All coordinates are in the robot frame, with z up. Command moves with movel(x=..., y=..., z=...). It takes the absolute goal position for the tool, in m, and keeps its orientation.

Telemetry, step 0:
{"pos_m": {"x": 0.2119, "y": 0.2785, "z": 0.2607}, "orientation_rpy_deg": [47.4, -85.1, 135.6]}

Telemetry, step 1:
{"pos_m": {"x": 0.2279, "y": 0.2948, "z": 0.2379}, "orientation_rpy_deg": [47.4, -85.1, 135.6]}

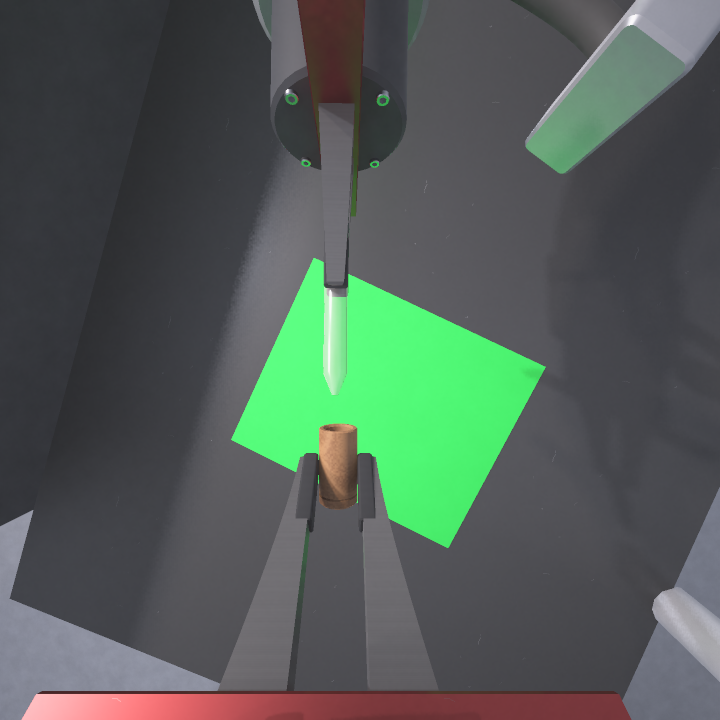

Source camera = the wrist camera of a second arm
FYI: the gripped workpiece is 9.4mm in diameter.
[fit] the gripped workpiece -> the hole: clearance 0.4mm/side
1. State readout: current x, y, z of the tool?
{"x": 0.2279, "y": 0.2948, "z": 0.2379}
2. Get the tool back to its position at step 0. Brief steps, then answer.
Now at {"x": 0.2279, "y": 0.2948, "z": 0.2379}
Move by {"x": -0.0160, "y": -0.0163, "z": 0.0228}
x: 0.2279 - 0.0160 = 0.2119
y: 0.2948 - 0.0163 = 0.2785
z: 0.2379 + 0.0228 = 0.2607
Final answer: movel(x=0.2119, y=0.2785, z=0.2607)
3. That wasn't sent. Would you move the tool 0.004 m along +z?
movel(x=0.2279, y=0.2948, z=0.2419)
